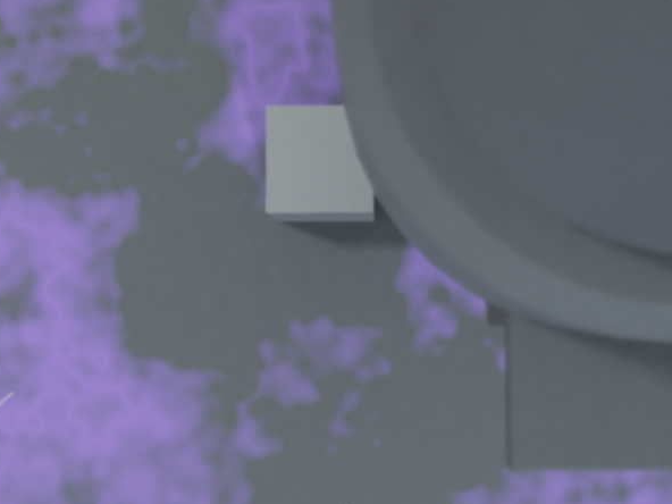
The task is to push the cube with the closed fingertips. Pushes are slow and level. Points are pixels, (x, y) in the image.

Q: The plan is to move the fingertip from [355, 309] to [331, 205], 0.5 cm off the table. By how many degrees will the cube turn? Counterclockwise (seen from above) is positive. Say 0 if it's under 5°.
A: 0
